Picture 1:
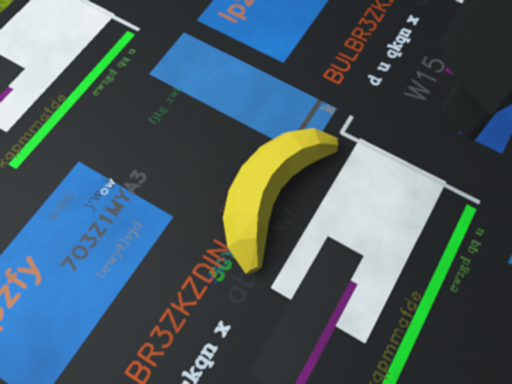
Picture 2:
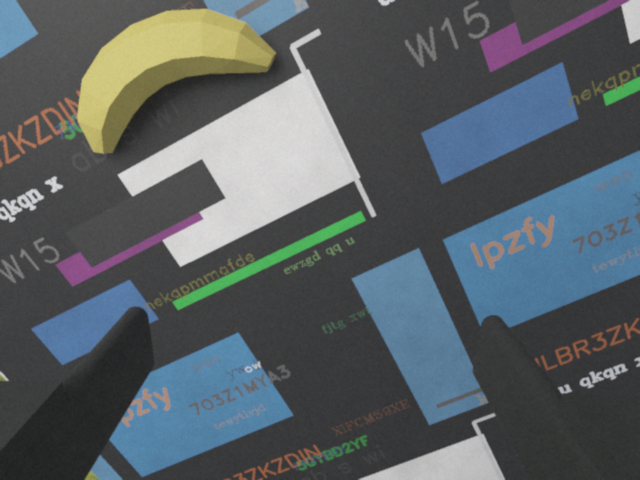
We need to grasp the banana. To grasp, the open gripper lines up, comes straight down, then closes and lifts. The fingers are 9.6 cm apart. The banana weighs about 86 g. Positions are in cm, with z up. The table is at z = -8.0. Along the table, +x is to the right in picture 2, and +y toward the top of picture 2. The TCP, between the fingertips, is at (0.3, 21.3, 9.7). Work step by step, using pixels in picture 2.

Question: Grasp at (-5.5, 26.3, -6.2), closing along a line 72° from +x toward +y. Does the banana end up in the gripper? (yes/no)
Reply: Open fingertips: (208, 197) and (243, 44)
Their height above the table: 1.8 cm
Way in: a finger hits the banana at (225, 32).
Answer: no
